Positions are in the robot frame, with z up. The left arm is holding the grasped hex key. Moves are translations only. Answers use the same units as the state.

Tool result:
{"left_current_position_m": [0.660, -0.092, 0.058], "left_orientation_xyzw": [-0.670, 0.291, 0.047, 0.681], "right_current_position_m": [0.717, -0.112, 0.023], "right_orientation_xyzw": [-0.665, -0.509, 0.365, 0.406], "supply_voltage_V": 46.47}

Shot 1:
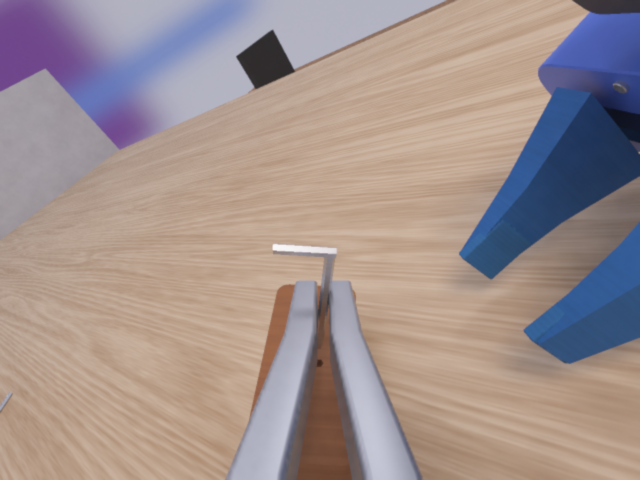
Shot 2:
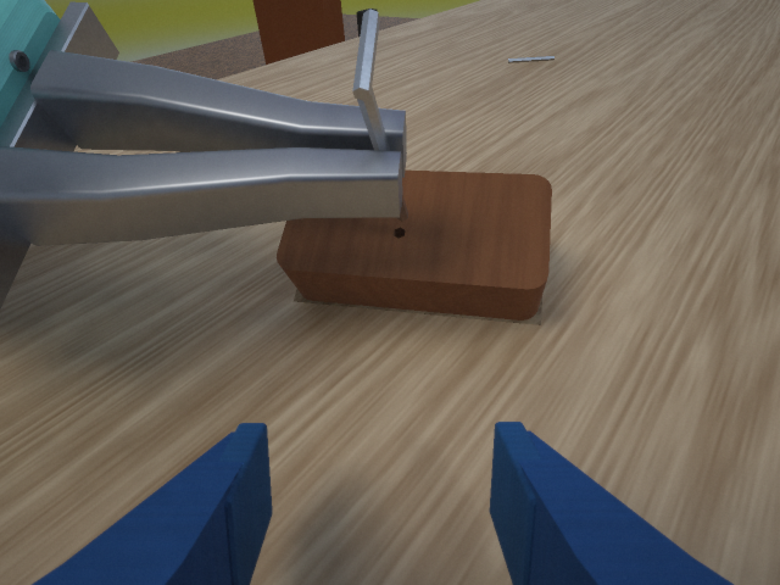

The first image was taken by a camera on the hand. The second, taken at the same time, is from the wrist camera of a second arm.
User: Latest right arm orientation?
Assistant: [-0.665, -0.509, 0.365, 0.406]
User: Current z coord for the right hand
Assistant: 0.023
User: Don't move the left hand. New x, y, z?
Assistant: [0.660, -0.092, 0.058]
